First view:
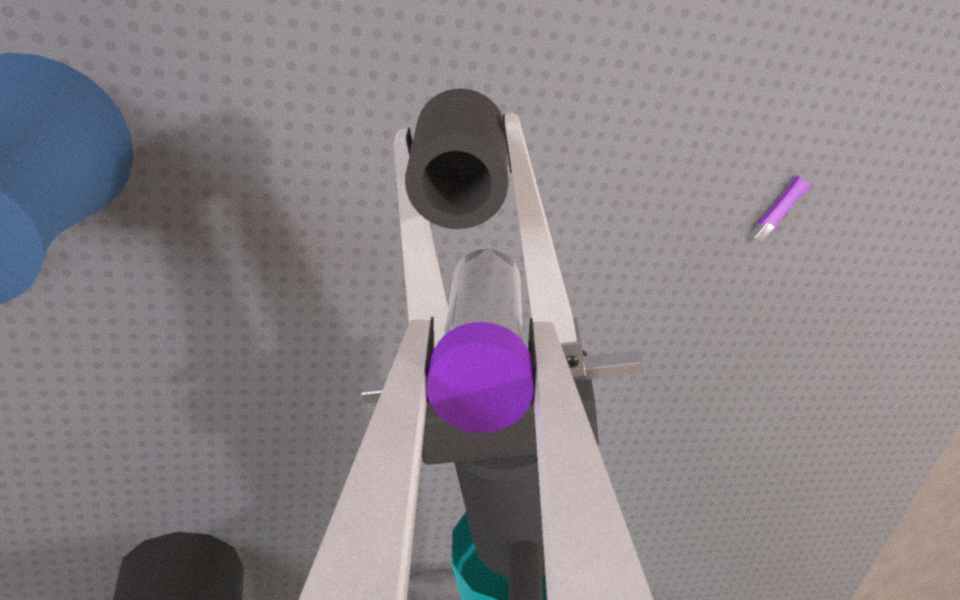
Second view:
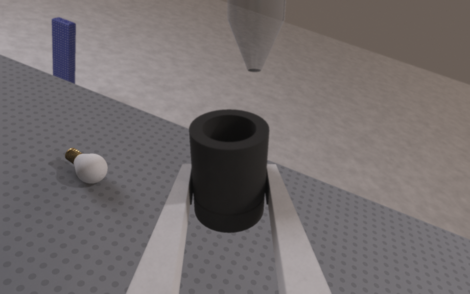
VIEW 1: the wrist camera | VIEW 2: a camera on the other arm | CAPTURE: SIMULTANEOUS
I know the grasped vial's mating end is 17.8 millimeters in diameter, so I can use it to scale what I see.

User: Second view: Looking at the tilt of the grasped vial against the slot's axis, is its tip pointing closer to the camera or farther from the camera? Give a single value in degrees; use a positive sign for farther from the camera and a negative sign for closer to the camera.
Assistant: -8
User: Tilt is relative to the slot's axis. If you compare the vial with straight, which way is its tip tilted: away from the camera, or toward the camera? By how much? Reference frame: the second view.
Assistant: Toward the camera, 8 degrees
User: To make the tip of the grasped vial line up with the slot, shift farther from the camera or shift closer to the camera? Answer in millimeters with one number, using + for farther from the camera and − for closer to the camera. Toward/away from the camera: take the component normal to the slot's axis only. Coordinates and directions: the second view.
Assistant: +10.5
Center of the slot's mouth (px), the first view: [456, 183]
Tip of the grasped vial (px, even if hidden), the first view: [488, 256]
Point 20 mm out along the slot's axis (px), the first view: [453, 213]
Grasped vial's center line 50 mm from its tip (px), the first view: [482, 344]
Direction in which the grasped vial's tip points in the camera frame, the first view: [0.03, -0.44, 0.90]
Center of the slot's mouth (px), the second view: [229, 127]
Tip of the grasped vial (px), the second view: [254, 70]
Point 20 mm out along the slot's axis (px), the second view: [229, 80]
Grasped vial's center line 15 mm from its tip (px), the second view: [255, 22]
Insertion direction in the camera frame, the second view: [-0.01, 0.84, 0.54]
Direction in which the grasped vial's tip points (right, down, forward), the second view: [-0.01, 0.91, 0.42]
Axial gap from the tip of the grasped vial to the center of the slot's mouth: 28.0 mm
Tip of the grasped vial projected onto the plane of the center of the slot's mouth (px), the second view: [251, 142]
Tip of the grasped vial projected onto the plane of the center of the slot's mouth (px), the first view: [488, 211]
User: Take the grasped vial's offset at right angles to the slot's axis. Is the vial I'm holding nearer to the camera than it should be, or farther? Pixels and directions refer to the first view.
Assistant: It's farther than it should be.
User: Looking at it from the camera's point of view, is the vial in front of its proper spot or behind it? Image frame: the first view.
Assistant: behind
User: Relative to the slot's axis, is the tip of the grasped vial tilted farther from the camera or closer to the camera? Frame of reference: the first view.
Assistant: Farther
